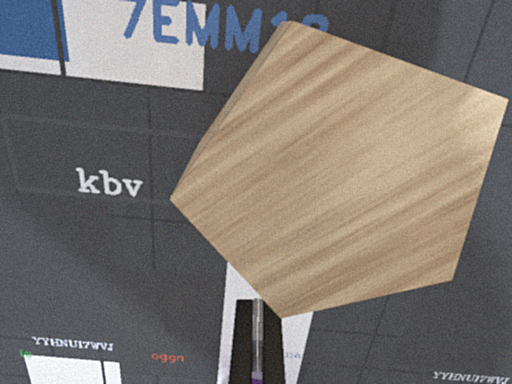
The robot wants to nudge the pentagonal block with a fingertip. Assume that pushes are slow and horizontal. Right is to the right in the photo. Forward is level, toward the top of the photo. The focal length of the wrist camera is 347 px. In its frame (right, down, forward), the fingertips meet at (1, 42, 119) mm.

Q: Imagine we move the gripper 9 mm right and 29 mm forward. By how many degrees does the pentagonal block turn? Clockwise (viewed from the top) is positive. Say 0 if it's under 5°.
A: 0

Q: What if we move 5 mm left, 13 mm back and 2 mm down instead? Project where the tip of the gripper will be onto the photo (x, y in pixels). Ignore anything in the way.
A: (245, 336)

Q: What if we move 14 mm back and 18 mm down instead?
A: (257, 306)

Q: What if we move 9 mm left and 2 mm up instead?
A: (231, 317)

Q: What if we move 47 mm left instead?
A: (122, 312)

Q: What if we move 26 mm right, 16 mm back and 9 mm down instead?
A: (325, 328)
